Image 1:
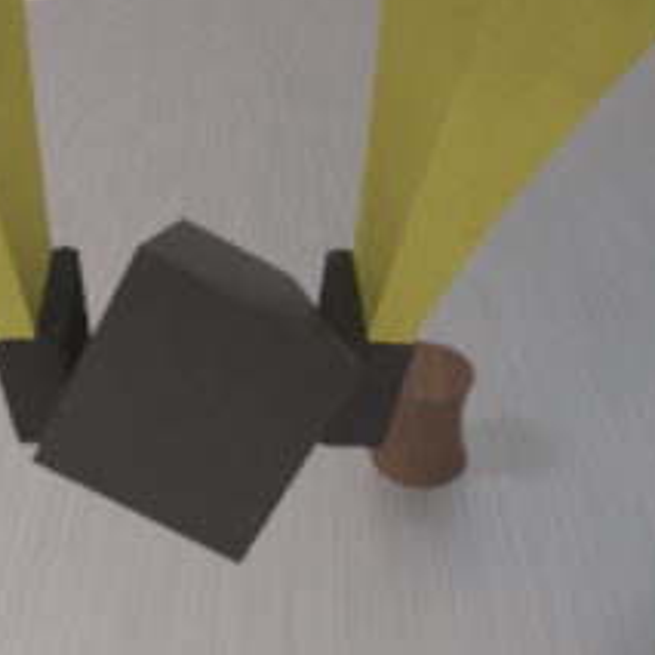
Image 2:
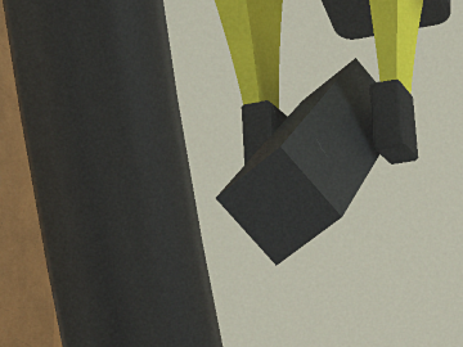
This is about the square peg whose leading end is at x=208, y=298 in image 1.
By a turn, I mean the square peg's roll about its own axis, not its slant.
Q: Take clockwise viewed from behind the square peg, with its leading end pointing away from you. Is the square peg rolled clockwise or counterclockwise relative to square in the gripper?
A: Clockwise
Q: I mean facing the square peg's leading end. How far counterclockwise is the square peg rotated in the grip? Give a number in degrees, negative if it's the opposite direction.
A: +28
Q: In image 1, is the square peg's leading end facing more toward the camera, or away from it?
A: Away
